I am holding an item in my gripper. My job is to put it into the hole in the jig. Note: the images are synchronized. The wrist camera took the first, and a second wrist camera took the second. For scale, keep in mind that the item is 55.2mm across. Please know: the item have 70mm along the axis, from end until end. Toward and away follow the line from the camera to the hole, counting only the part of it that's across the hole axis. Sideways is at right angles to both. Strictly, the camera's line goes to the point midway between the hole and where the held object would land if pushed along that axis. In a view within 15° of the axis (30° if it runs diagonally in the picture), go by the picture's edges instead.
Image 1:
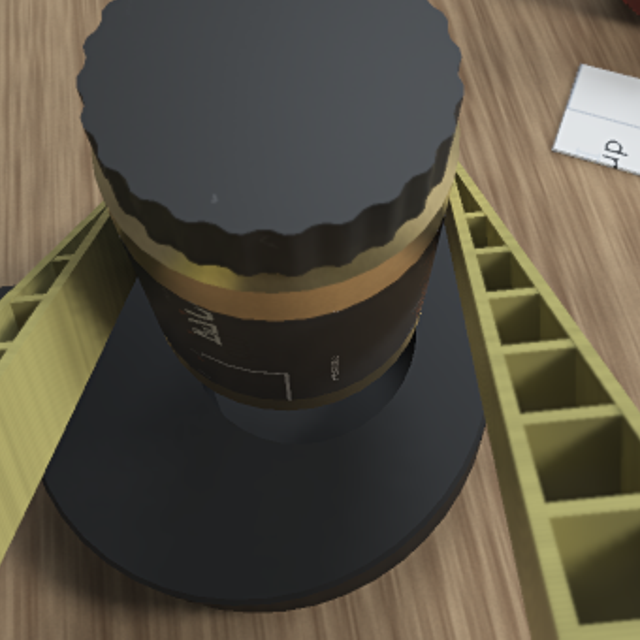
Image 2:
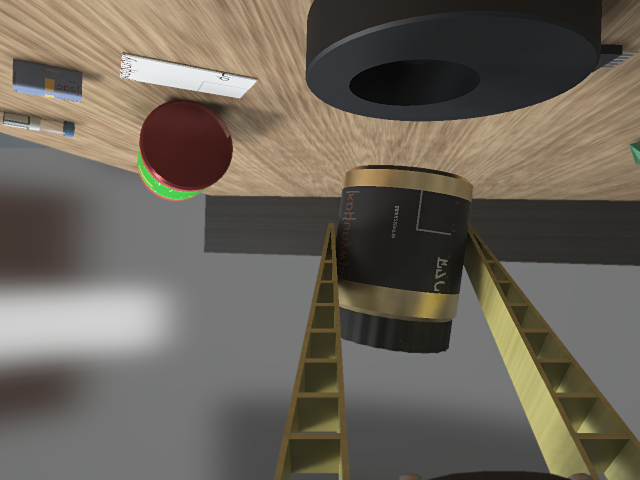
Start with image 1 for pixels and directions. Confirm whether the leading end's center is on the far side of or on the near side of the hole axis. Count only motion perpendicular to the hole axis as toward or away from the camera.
Near side
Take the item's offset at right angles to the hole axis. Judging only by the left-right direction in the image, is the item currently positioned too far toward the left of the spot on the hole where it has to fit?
No
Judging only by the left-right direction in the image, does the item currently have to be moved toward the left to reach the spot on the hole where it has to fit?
Yes
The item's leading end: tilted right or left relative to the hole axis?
Left
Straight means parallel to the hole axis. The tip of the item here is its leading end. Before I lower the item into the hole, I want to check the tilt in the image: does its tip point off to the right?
No
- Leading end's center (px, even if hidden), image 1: (292, 283)
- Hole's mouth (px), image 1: (304, 331)
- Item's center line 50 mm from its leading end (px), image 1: (281, 149)
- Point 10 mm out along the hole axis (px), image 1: (299, 316)
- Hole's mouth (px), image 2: (412, 85)
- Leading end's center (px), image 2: (407, 177)
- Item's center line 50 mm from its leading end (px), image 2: (392, 291)
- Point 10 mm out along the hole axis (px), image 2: (412, 108)
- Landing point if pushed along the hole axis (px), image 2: (410, 81)
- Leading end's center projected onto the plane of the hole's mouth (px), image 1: (314, 351)
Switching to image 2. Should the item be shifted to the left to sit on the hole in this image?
No
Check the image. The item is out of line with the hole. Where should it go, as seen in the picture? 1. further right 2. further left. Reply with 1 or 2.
1
